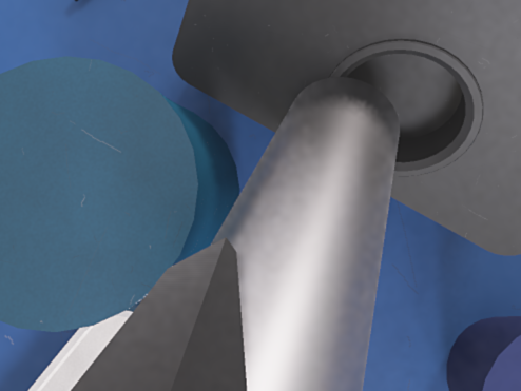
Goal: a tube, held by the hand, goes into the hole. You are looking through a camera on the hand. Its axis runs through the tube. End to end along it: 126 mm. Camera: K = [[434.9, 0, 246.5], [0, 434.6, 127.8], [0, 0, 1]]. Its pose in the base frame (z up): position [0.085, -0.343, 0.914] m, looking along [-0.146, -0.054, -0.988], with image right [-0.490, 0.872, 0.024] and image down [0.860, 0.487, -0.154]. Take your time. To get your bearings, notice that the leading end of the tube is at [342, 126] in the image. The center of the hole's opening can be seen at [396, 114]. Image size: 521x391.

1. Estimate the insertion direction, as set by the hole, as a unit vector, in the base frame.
[-0.71, 0.00, -0.70]

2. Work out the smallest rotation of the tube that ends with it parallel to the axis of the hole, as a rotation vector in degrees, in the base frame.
[-1, -1, 1]

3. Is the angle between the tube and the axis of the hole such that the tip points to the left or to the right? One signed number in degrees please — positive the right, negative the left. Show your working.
Tip at [342, 126]
50 mm back along its center line: [303, 235]
If it were straight, that would be at [307, 235]
The difference has a component of 4.2 px to the left
At about 4.4 px/mm, that's 4.2 / 4.4 = 1.0 mm
Its rear end leans asin(1.0 / 50) = 1° that way, so its tip points to the right
Final answer: 1

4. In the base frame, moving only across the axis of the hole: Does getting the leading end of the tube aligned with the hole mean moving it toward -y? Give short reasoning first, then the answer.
Move to the right ≈ 15.3 mm, along [-0.24, 0.94, 0.25]
Move further from the camera ≈ -7.8 mm, along [0.66, 0.35, -0.67]
y: 15.3 × 0.94 + -7.8 × 0.35 = 11.7 mm
Final answer: No

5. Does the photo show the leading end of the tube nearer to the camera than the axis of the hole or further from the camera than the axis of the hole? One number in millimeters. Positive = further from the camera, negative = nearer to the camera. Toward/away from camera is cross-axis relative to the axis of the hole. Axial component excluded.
7.8

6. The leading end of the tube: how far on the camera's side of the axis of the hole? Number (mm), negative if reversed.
-7.8

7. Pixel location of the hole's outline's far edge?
[383, 164]

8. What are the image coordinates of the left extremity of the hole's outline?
[334, 102]

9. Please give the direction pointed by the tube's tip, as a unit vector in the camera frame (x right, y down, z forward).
[0.35, -0.51, 0.79]

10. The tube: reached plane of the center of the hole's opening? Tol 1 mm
Yes

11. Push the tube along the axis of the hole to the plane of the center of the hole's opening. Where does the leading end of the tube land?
[342, 126]
